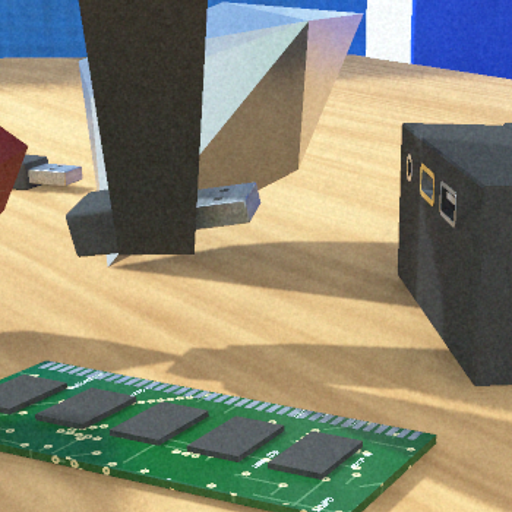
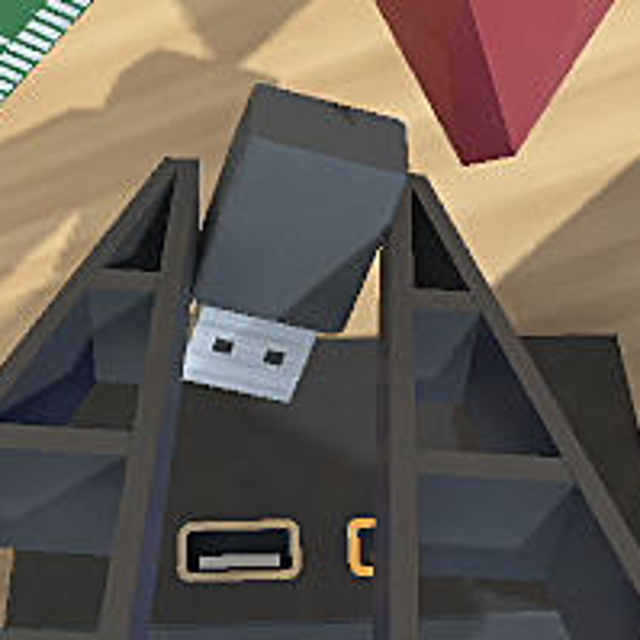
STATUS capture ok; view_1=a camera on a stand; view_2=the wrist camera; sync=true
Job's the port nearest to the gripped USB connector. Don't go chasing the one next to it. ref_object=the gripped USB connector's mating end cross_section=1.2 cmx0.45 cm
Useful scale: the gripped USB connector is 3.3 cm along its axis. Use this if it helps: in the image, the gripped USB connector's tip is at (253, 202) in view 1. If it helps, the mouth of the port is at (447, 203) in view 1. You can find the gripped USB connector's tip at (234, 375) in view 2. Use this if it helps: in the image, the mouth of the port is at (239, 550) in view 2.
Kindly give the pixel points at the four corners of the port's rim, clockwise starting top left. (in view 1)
(441, 185), (455, 197), (454, 223), (440, 209)
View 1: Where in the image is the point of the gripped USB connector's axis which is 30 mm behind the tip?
(98, 222)
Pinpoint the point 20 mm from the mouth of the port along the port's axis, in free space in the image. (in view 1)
(347, 203)
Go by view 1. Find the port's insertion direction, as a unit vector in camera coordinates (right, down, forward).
[0.96, -0.03, 0.28]
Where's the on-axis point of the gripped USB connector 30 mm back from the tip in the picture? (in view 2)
(321, 150)
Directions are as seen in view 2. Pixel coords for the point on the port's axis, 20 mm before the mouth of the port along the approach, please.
(242, 463)
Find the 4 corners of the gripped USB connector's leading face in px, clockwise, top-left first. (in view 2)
(180, 346), (290, 371), (289, 404), (175, 379)
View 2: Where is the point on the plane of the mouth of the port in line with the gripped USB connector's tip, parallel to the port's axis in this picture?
(229, 553)
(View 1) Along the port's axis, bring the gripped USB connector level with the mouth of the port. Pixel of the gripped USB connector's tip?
(449, 202)
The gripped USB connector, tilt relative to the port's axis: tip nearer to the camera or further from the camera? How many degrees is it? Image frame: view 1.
nearer, 17°
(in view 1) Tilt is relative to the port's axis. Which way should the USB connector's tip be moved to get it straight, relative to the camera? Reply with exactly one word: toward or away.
away
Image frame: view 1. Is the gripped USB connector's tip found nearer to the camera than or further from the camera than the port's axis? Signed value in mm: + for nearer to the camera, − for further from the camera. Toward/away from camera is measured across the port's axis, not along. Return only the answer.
1.2
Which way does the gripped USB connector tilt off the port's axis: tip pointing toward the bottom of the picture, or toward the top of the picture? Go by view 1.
up
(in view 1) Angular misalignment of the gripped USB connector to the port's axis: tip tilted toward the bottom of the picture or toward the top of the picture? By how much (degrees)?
up, 8°
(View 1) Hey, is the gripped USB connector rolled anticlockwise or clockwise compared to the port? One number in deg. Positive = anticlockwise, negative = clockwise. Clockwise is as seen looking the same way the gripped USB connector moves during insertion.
-5
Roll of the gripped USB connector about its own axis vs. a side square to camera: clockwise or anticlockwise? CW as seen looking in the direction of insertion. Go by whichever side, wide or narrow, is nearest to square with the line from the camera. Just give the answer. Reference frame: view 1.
clockwise
